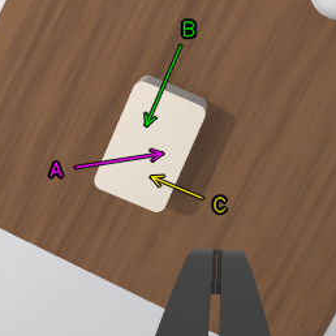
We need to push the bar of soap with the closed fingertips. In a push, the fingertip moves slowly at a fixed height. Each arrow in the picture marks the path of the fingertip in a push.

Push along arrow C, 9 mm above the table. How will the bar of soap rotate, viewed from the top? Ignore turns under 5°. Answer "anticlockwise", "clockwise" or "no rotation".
clockwise
